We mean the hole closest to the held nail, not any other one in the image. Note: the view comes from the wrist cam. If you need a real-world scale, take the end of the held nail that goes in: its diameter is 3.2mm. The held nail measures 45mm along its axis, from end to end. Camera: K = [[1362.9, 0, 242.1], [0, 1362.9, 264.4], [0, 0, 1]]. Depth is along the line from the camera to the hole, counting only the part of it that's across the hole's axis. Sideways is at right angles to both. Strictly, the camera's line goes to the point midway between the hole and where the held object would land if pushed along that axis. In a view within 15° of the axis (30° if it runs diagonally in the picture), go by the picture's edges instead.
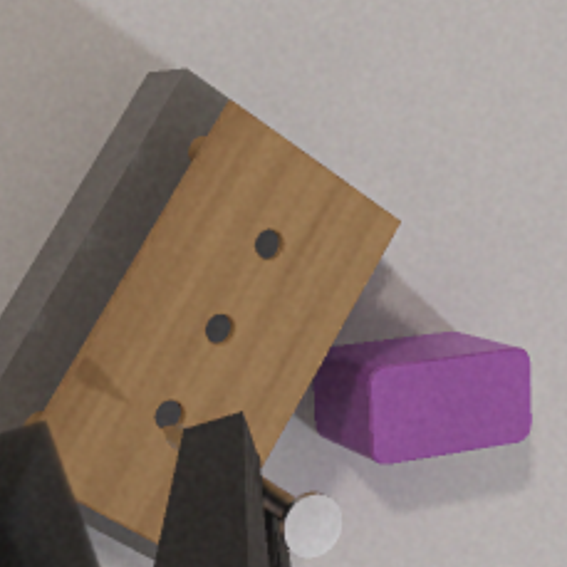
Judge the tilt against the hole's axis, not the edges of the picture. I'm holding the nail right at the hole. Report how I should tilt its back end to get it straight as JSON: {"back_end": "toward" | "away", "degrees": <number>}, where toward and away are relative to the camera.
{"back_end": "toward", "degrees": 2}
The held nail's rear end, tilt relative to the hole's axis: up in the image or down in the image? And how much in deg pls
1° down
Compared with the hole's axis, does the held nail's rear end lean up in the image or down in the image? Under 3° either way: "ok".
ok
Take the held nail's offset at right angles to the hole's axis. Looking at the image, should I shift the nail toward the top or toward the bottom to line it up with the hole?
Shift it toward the top of the image.
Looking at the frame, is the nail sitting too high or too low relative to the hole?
Too low
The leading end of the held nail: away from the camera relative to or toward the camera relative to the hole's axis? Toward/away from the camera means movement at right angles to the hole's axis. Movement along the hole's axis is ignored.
Toward
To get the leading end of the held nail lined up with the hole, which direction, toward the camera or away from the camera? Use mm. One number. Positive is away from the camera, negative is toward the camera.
1.6
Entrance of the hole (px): (170, 416)
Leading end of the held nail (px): (164, 427)
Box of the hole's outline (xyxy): [155, 400, 184, 431]
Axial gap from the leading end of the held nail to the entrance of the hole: 3.7 mm
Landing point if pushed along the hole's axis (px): (154, 422)
